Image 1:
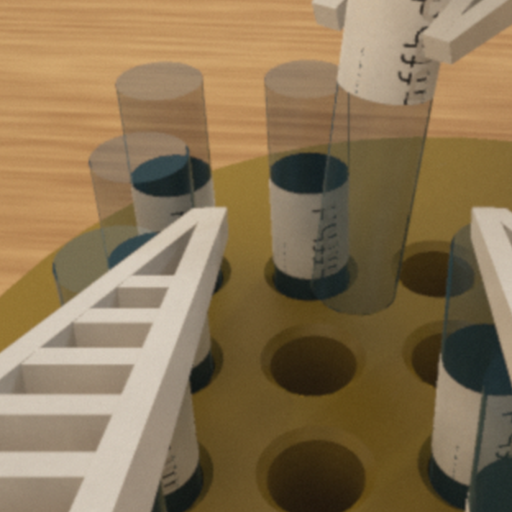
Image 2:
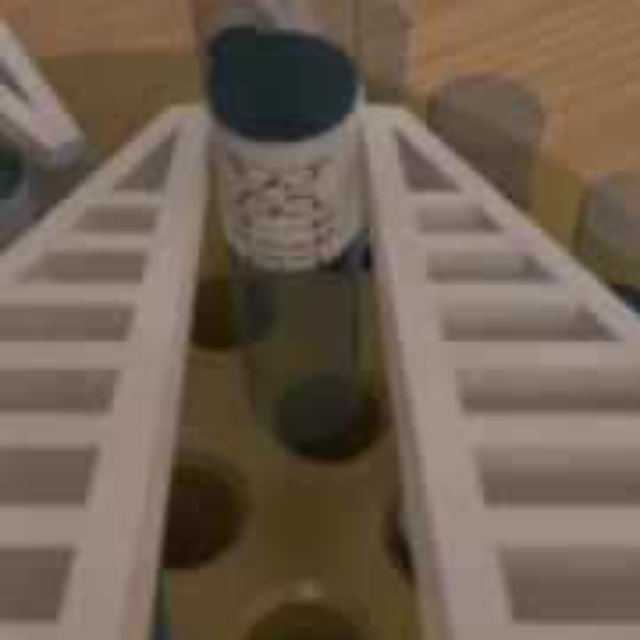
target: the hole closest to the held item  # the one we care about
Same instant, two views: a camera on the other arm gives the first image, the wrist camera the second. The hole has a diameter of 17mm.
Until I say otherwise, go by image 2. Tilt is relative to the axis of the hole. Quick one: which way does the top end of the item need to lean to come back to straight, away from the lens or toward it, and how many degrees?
Away from the lens, 8°
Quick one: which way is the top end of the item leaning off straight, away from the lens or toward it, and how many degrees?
Toward the lens, 8°
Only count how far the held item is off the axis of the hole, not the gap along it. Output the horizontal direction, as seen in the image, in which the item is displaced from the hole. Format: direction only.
left
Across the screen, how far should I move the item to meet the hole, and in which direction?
3.7 mm to the right
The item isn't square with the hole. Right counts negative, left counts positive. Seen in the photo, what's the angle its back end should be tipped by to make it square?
-2°
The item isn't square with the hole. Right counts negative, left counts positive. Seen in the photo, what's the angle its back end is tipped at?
2°
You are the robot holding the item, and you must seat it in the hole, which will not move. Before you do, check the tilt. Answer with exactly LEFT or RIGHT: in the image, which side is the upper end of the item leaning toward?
LEFT
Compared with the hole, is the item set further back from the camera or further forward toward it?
Further forward
